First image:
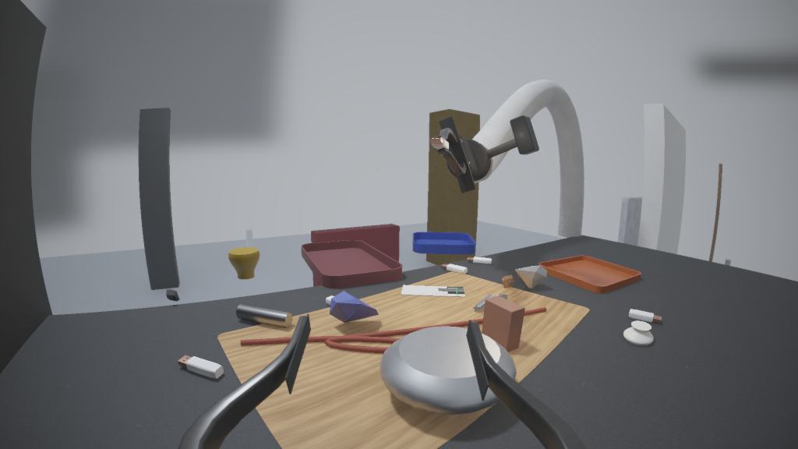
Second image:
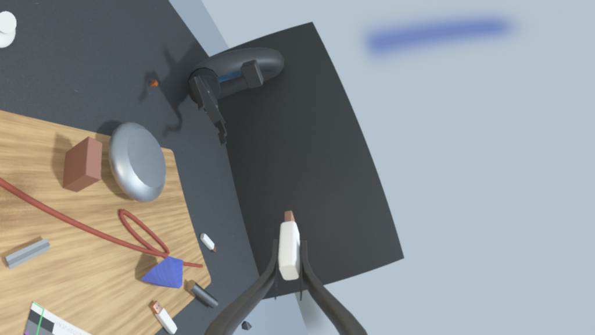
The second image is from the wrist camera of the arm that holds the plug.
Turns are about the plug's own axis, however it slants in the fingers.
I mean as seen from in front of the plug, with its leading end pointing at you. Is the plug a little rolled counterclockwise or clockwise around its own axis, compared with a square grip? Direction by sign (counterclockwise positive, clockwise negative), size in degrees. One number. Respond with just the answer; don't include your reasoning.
-15

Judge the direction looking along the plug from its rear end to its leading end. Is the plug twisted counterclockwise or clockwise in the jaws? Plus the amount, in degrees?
counterclockwise, 15°
